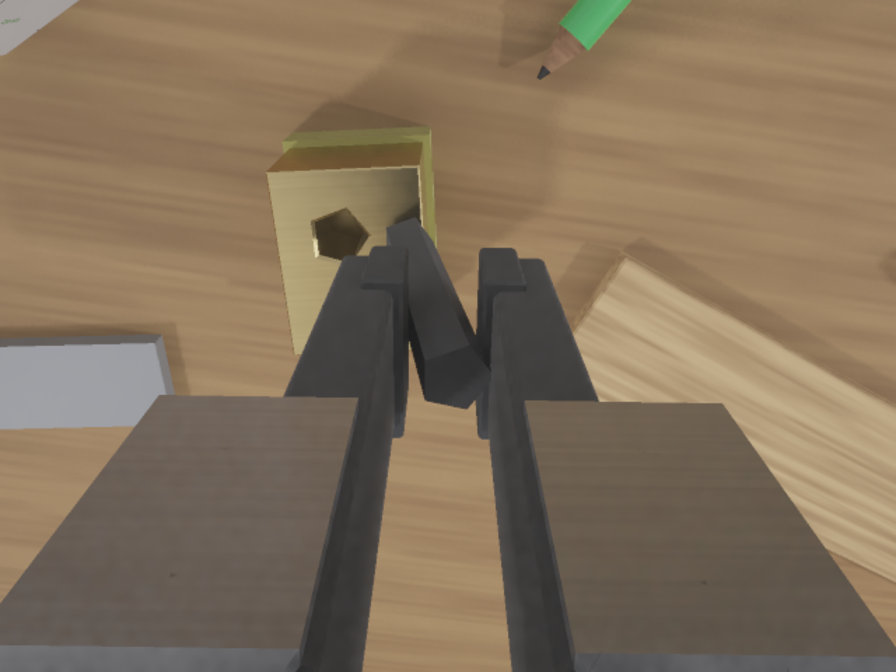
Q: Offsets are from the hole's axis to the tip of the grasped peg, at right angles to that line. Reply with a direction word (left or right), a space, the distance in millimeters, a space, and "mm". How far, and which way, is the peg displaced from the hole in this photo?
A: right 14.1 mm
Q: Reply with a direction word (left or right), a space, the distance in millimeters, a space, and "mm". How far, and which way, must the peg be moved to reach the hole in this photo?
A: left 14.1 mm
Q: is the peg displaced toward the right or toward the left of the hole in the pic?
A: toward the right
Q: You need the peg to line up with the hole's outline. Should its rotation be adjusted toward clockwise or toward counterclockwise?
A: It should be adjusted toward counterclockwise.
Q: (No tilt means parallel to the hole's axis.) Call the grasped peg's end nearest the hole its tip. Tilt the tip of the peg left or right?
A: Right
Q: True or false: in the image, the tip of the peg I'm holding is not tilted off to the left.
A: False
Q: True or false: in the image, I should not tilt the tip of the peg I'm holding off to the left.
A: True
